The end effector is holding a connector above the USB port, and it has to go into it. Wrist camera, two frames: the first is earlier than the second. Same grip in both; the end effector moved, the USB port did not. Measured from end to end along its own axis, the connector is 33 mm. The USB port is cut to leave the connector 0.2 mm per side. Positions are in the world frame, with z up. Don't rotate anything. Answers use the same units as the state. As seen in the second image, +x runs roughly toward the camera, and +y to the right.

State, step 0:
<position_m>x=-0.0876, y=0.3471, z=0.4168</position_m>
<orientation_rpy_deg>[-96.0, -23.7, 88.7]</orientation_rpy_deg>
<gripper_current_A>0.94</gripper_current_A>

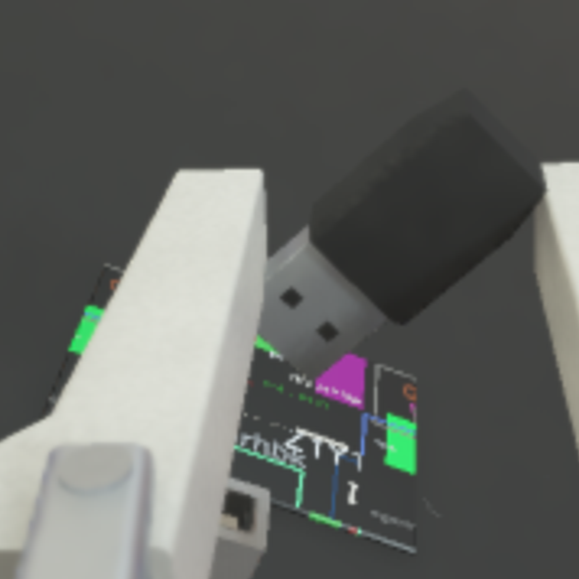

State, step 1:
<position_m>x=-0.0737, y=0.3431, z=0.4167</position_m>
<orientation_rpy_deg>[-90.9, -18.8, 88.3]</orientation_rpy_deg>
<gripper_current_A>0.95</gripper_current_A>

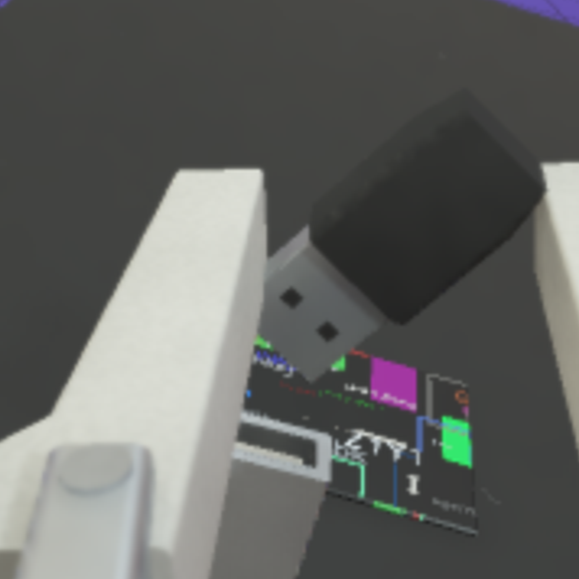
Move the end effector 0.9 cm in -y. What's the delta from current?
x=0.0000, y=-0.0090, z=0.0000
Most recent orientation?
[-90.9, -18.8, 88.3]
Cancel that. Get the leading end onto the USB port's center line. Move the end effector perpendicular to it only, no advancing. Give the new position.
x=-0.0782, y=0.3464, z=0.4167
